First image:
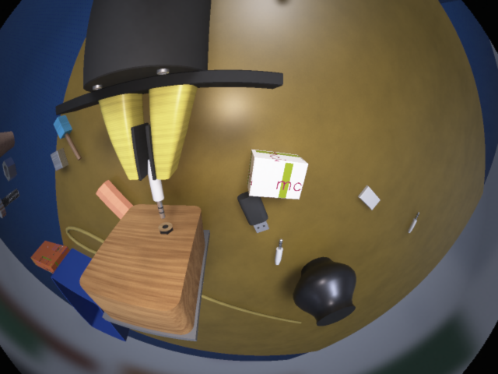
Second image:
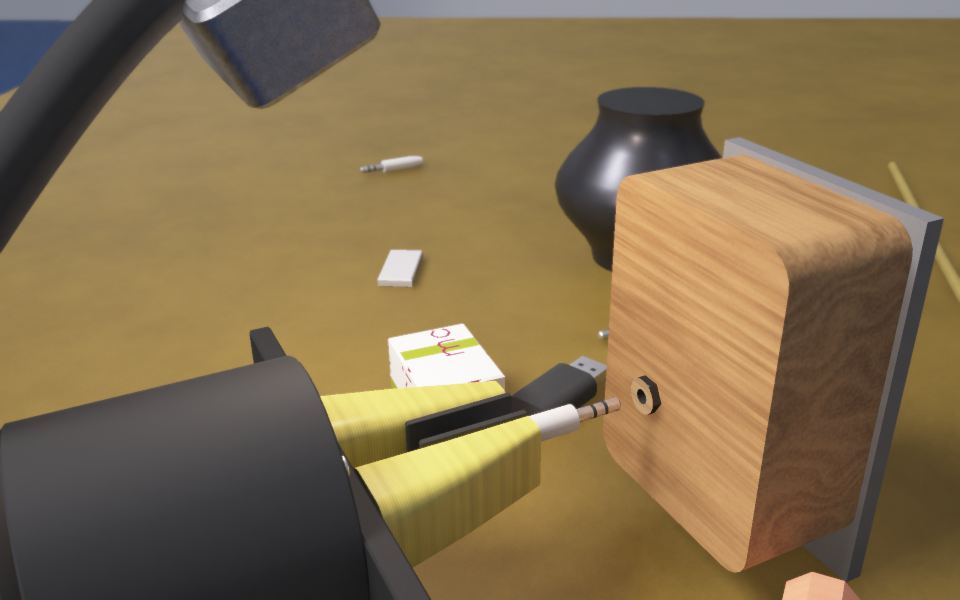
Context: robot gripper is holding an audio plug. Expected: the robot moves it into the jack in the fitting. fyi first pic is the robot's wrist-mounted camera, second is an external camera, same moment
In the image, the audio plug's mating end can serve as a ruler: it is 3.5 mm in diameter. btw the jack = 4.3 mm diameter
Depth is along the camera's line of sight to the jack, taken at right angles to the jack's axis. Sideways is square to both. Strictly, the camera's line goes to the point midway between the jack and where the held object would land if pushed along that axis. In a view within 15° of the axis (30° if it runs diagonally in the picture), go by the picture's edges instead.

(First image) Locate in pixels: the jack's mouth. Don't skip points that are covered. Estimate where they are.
(165, 226)

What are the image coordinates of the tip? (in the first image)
(163, 217)

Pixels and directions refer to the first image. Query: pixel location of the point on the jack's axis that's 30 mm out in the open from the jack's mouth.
(156, 185)

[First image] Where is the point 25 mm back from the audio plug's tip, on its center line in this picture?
(155, 181)

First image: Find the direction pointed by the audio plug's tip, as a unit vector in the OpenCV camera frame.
[-0.02, 0.90, 0.44]

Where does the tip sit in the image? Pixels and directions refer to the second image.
(618, 403)

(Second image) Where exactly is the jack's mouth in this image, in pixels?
(641, 396)

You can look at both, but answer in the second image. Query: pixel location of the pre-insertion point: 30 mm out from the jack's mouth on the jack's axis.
(543, 426)

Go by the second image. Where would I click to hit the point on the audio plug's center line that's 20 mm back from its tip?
(552, 423)

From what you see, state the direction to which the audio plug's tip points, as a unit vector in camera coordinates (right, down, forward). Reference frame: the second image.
[0.90, -0.21, 0.39]

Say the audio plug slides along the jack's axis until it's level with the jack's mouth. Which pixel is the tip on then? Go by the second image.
(641, 396)

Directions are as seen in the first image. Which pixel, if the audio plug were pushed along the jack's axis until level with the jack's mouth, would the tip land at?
(165, 226)
